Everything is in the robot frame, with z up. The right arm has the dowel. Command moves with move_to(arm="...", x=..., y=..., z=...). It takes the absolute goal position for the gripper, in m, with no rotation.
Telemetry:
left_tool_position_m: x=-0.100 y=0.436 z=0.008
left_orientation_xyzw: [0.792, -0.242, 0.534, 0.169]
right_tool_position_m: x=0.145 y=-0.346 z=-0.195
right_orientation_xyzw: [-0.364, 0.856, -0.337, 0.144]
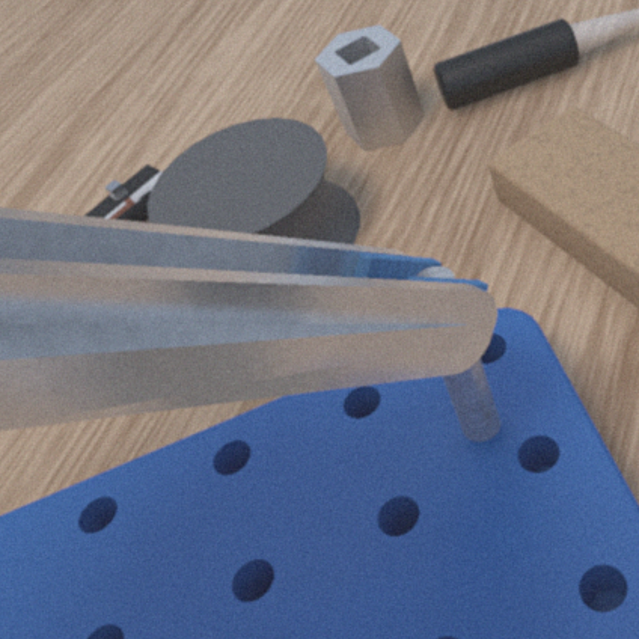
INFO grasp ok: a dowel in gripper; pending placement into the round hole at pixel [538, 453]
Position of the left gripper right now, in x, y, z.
x=-0.100 y=0.436 z=0.008
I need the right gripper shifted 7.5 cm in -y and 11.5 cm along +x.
move_to(arm="right", x=0.260, y=-0.421, z=-0.195)
